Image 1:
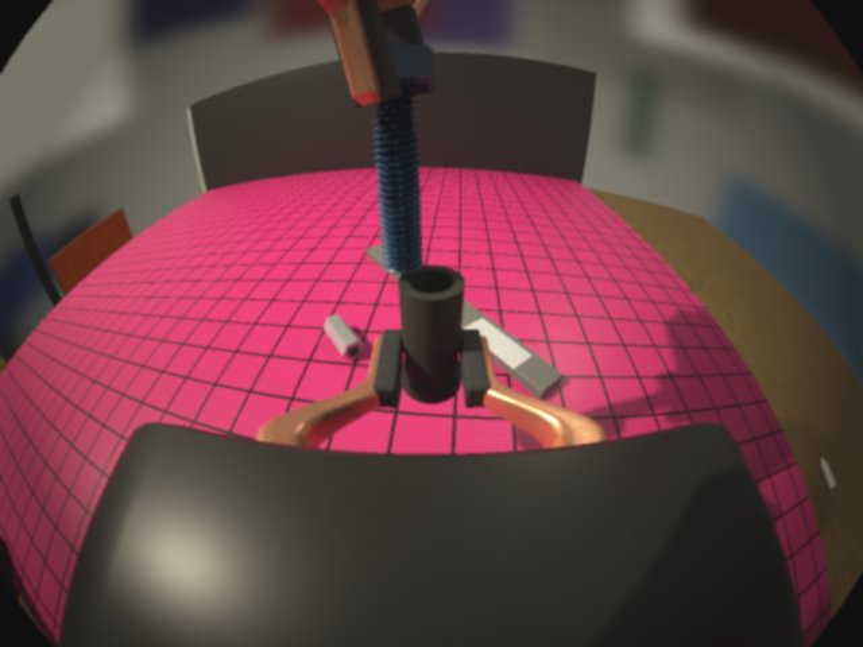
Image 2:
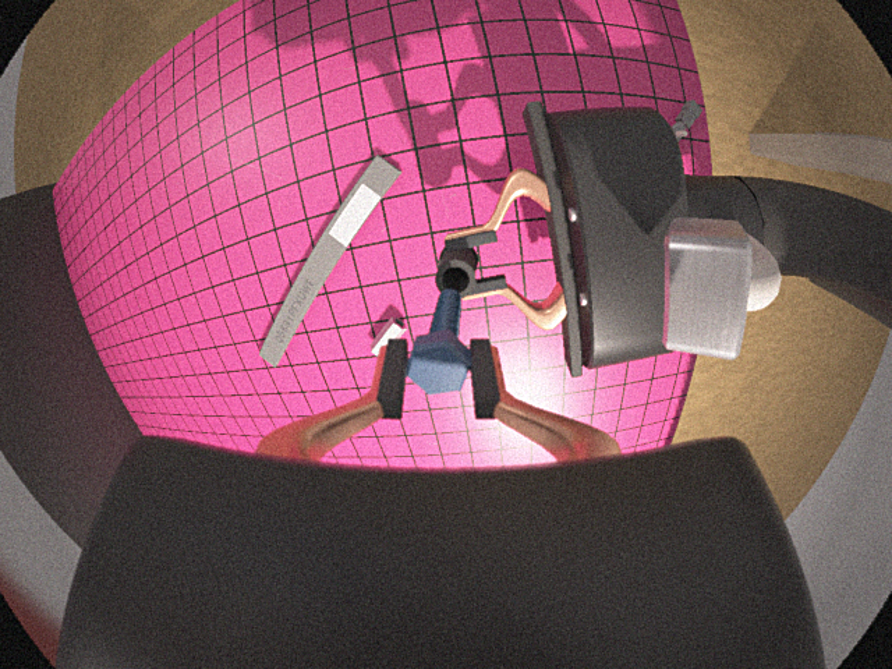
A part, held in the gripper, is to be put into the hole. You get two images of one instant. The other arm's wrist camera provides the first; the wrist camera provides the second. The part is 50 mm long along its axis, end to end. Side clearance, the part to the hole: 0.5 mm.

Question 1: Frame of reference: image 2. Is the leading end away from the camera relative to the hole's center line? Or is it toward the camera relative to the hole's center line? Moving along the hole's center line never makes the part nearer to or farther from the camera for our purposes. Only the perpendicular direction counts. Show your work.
Image 2: leading end at (450, 300), hole at (455, 280)
Image 1: leading end at (403, 265), hole at (431, 280)
Let g be the gap along the axis, d the offset away from image 2's camera, and s the offset to the right in image 2
s ≈ -0.9 mm
In image 2 it looks 8.2 mm out along the axis: 0.29 g + 0.96 d + 0.01 s = 8.2
In image 1 it looks 3.9 mm out along the axis: 0.85 g + 0.2 d - 0.48 s = 3.9
Solving: g = 2.2 mm, d = 7.9 mm
Answer: Away

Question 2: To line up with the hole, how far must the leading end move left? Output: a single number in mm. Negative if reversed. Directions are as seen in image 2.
-0.9

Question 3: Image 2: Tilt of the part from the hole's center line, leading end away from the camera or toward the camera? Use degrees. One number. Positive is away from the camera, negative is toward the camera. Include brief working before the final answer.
If it were straight, the part would be seen about 21° from end-on
It's seen about 21° from end-on
Its tail end leans 21 - 21 = 0°
Answer: 0
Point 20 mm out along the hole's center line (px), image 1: (431, 200)
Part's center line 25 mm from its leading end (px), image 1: (397, 164)
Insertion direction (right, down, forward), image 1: [0.00, 0.77, 0.64]
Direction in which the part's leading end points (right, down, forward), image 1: [0.01, 0.78, 0.63]
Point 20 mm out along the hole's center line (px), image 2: (452, 297)
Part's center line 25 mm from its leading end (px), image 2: (445, 328)
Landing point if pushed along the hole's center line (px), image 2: (450, 298)
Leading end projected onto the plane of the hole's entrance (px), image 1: (404, 272)

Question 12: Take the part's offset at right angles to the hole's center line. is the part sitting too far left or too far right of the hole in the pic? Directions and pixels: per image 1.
too far left

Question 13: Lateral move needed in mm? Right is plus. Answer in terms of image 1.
6.7 mm
